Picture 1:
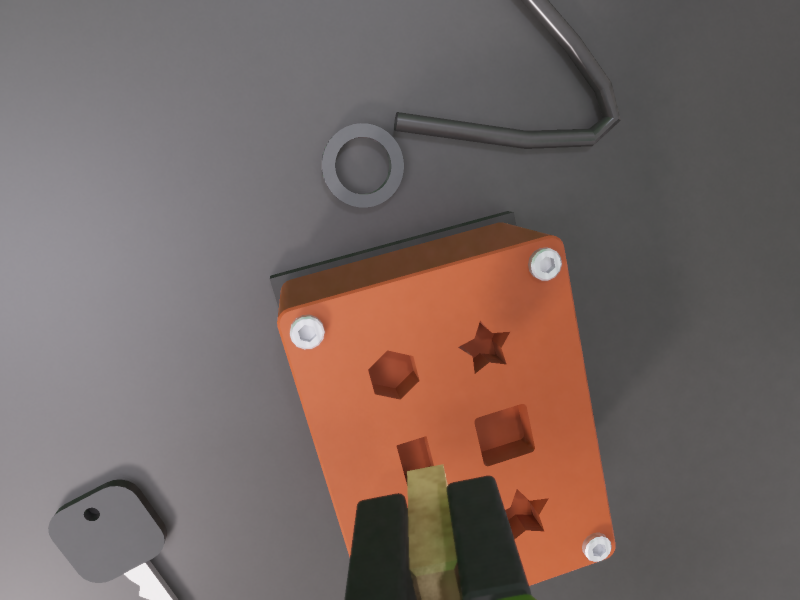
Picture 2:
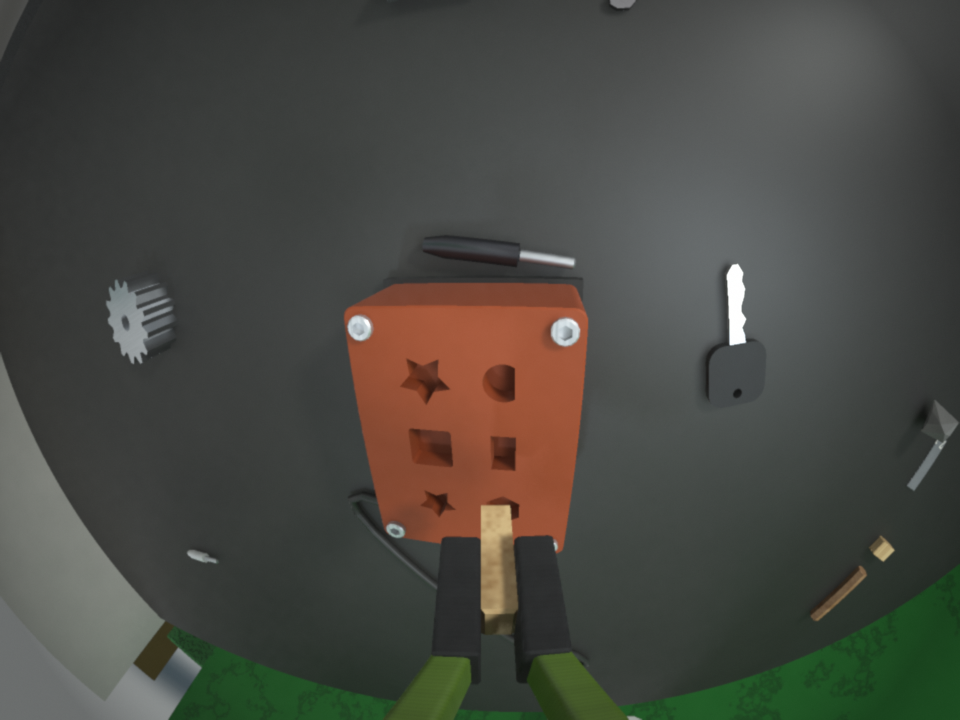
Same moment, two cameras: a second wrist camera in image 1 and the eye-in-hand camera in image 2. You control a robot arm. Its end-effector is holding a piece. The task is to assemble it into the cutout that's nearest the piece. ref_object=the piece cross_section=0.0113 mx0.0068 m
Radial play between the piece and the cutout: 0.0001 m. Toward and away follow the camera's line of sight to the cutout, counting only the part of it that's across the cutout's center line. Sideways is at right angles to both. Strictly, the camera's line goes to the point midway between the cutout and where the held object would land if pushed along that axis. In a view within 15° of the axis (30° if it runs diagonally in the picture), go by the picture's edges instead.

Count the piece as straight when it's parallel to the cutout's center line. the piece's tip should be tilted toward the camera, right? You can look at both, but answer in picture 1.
yes
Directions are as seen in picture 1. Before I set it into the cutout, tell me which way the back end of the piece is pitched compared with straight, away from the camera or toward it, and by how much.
Toward the camera by 4°
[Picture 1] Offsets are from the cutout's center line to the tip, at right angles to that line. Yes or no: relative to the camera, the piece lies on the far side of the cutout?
No
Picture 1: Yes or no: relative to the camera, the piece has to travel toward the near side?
No
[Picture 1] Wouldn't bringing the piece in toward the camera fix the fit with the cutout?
No
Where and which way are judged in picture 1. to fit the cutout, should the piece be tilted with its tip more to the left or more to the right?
left
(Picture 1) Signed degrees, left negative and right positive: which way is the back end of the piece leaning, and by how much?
-9°
